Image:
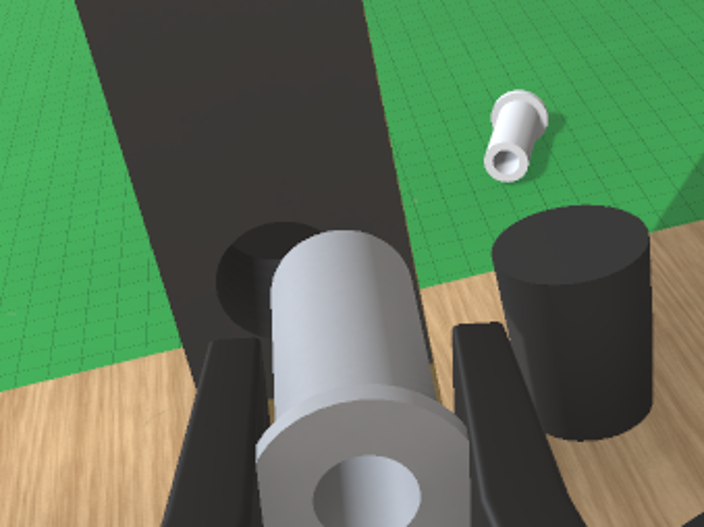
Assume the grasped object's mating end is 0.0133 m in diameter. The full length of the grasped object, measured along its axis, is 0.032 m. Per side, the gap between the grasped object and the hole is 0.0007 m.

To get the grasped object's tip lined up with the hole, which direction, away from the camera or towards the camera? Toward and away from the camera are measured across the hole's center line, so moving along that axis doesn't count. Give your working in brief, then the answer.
Tip at (342, 293), hole at (283, 281)
Gap along the axis ≈ 20.3 mm
Pushed straight in, it lands at (324, 199)
Its miss has a component of 76.2 px towards the camera
Scale that way ≈ 8.28 px/mm
Offset = 76.2 / 8.28 = 9.2 mm
Answer: Away

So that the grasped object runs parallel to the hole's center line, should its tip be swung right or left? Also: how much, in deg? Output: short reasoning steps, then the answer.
Tip at (342, 293)
30 mm back along its center line: (365, 486)
If it were straight, that would be at (378, 488)
The difference has a component of 12.8 px left
At about 13.26 px/mm, that's 12.8 / 13.26 = 1.0 mm
Its tail end leans asin(1.0 / 30) = 2° that way, so its tip points right
Answer: Left, 2 degrees

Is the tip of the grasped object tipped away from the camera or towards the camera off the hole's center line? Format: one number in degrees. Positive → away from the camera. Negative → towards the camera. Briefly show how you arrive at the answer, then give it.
Tip at (342, 293)
30 mm back along its center line: (365, 486)
If it were straight, that would be at (378, 488)
The difference has a component of 3.6 px towards the camera
At about 10.49 px/mm, that's 3.6 / 10.49 = 0.3 mm
Its tail end leans asin(0.3 / 30) = 1° that way, so its tip points away from the camera
Answer: 1

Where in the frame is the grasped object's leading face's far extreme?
(350, 353)

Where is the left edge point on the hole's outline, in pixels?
(216, 291)

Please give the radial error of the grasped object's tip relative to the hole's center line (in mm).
10.8 mm
